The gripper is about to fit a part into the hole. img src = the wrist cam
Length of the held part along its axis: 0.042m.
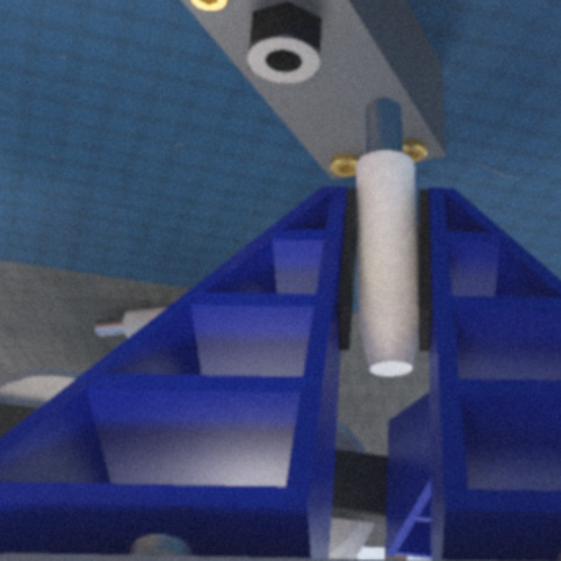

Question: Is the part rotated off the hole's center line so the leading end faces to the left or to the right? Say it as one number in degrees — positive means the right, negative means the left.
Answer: -1.4

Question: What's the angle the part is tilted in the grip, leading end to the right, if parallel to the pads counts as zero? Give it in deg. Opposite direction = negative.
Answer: -2.5

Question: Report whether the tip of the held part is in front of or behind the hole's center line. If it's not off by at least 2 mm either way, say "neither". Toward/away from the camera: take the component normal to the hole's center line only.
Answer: in front

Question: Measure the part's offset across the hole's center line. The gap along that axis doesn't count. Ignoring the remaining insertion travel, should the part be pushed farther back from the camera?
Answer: Yes.

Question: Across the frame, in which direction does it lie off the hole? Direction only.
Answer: right

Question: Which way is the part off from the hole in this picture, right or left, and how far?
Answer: Right, 15.9 mm

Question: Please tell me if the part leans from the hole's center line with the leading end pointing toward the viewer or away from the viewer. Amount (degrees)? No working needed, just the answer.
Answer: toward, 1.2°

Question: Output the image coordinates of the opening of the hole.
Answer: (283, 60)

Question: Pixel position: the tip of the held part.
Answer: (383, 104)

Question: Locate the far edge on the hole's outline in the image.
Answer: (284, 72)

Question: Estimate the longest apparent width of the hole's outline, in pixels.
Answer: 37 px

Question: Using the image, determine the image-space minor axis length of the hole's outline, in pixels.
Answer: 23 px

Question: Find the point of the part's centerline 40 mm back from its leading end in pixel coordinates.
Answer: (390, 353)

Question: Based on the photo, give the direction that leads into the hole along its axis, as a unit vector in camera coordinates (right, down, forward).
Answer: [-0.01, -0.85, 0.53]

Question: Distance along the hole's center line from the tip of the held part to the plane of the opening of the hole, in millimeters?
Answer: 10.6 mm

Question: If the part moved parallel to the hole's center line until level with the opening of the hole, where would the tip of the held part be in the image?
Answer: (383, 50)
